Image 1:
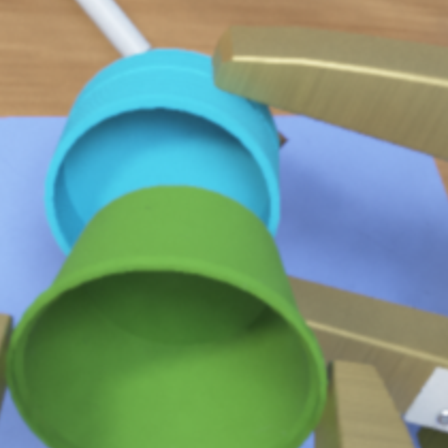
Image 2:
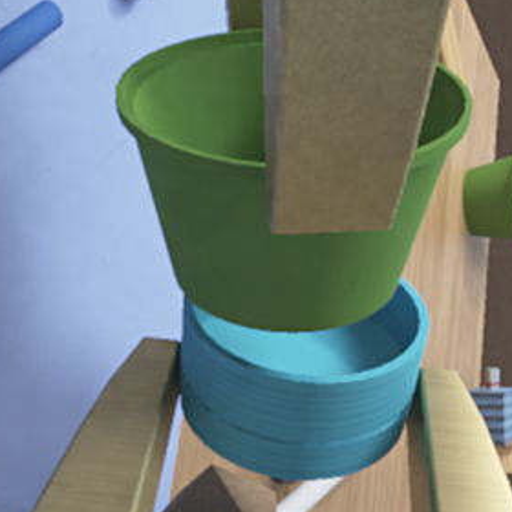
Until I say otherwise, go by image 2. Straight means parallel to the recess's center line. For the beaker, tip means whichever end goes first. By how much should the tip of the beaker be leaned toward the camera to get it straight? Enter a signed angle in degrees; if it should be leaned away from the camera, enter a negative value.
2°

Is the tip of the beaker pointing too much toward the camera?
No

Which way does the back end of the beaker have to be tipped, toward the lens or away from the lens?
Away from the lens

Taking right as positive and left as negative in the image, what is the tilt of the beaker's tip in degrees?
4°

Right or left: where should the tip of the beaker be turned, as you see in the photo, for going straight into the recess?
left

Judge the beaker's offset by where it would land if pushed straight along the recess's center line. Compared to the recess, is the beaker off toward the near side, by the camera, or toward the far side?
Toward the near side, 6.2 mm.

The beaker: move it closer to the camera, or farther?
Farther

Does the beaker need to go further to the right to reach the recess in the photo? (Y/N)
Y

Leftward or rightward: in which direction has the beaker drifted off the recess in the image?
Leftward

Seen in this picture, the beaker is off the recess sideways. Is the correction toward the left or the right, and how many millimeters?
Toward the right, 4.5 mm
